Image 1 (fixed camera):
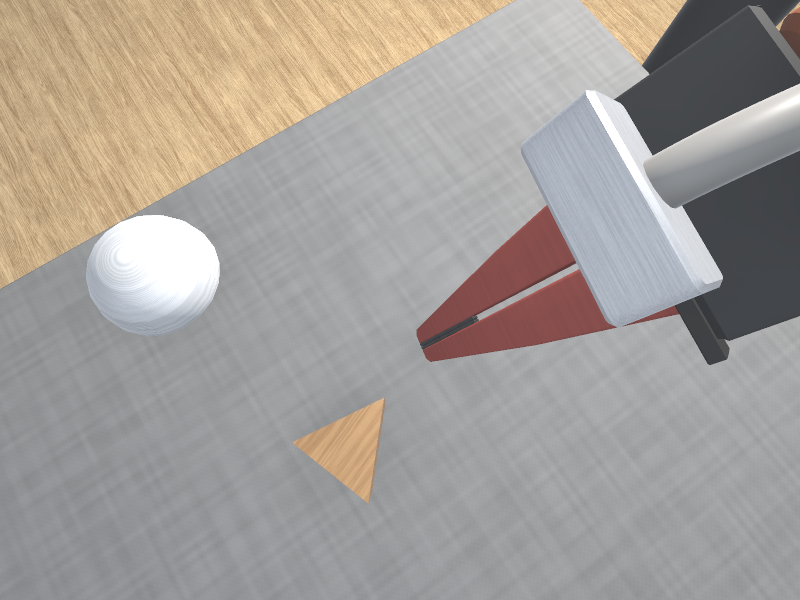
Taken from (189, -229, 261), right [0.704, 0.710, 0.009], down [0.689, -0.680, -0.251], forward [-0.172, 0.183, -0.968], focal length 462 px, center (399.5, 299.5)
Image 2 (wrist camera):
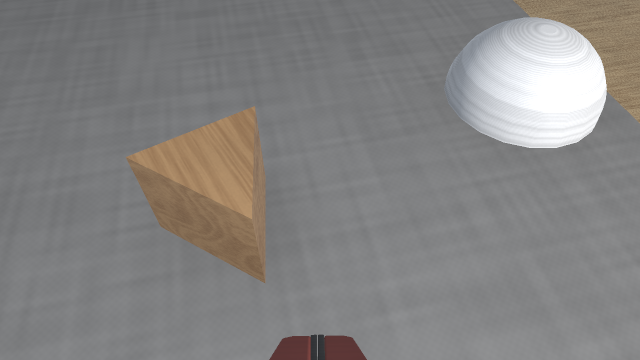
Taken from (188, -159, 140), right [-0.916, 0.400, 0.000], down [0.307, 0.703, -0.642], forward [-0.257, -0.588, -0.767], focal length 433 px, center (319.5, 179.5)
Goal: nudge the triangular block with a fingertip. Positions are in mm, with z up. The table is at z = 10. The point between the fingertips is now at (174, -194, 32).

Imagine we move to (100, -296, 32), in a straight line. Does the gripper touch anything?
No
